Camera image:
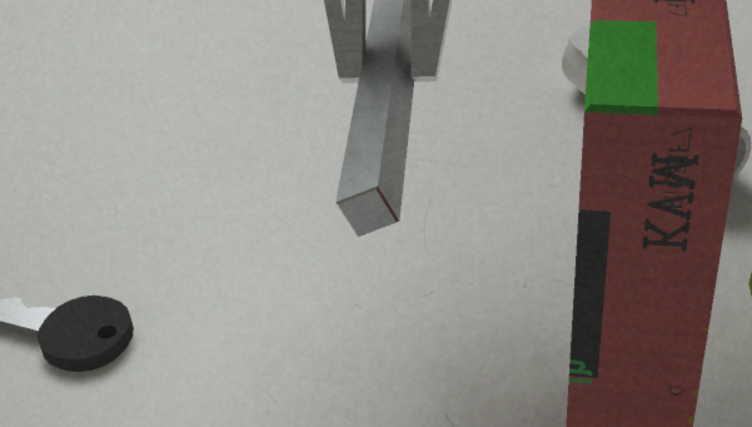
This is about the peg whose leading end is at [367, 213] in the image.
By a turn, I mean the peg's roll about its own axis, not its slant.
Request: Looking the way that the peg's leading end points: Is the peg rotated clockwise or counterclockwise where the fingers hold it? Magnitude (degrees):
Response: clockwise, 24°

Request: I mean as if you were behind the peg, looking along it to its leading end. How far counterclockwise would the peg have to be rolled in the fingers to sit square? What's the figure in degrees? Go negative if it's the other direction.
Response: +24

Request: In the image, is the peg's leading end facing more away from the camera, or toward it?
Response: toward

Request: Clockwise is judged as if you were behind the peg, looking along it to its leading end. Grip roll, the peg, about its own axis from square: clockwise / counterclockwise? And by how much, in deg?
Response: clockwise, 24°

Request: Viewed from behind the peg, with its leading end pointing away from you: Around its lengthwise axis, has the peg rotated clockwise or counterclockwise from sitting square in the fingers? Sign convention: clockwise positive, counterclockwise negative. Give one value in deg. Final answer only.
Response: +24
